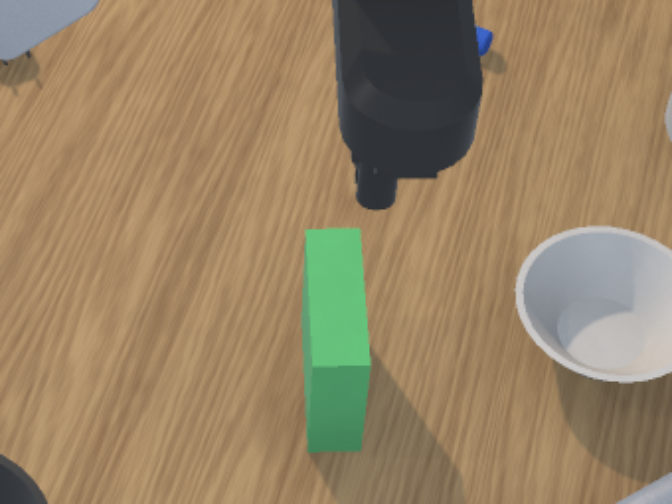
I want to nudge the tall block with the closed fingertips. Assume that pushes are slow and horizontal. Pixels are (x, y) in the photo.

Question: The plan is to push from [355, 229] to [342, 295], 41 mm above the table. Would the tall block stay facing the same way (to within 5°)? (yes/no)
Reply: yes
